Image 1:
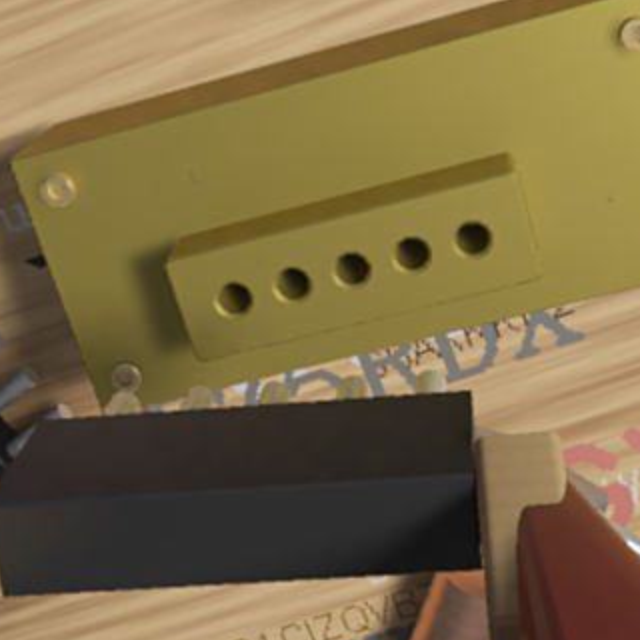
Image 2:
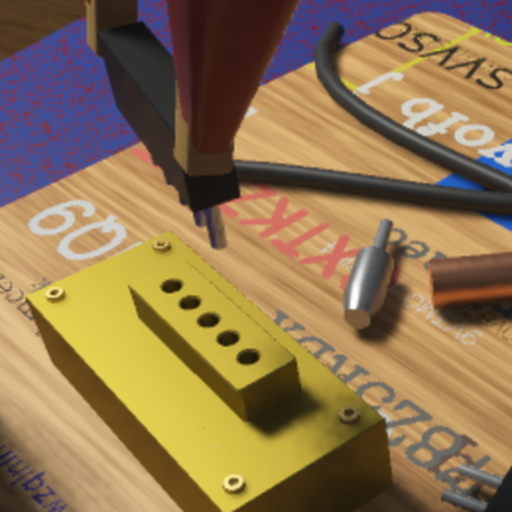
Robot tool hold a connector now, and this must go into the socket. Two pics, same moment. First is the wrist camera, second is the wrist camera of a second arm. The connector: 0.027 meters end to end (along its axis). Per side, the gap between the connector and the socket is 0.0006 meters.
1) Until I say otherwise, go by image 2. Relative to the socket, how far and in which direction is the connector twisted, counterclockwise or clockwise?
It's twisted 10° clockwise.

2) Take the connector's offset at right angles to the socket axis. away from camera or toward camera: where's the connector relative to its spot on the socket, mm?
toward camera, 5.3 mm

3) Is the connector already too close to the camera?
Yes

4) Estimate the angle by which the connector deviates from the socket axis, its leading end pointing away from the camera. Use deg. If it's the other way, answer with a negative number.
1

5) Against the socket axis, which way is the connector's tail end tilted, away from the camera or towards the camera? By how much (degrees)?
towards, 1°
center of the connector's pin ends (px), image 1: [276, 394]
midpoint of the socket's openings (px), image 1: [351, 270]
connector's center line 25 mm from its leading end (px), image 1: [235, 524]
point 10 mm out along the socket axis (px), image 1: [345, 298]
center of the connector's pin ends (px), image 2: [188, 201]
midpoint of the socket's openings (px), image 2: [208, 319]
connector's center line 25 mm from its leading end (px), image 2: [159, 84]
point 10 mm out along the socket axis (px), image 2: [199, 284]
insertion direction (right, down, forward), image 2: [0.00, 0.70, 0.71]
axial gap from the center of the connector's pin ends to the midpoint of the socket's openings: 34.4 mm
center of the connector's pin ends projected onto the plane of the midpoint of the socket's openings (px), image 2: [221, 333]
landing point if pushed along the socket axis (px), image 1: [309, 278]
